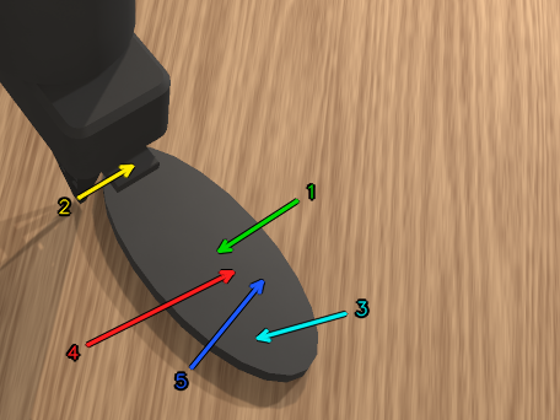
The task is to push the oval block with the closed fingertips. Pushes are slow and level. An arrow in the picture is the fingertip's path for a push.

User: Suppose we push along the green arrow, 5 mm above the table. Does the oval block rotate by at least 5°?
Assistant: No.
